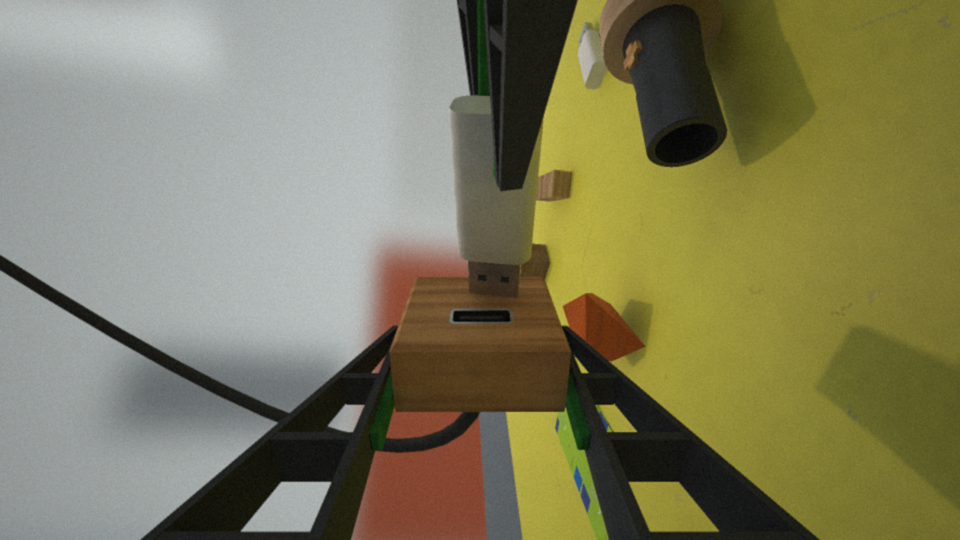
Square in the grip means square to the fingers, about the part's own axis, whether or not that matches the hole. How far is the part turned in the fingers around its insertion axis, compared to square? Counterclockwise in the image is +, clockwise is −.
-20°

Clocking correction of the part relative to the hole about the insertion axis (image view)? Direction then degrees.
CCW 8 deg

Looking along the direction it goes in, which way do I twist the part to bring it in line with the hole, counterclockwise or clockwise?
Twist it 8° counterclockwise.

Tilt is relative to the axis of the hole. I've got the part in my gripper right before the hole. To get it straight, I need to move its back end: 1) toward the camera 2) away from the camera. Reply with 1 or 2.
2

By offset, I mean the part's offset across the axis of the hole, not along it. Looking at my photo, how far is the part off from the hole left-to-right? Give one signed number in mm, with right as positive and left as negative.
+3 mm

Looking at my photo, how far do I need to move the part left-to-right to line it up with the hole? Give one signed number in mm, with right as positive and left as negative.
-3 mm

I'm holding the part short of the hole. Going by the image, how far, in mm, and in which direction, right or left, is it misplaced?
3 mm, right

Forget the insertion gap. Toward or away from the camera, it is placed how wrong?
Too far away from the camera

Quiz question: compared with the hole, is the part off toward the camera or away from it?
Away from it
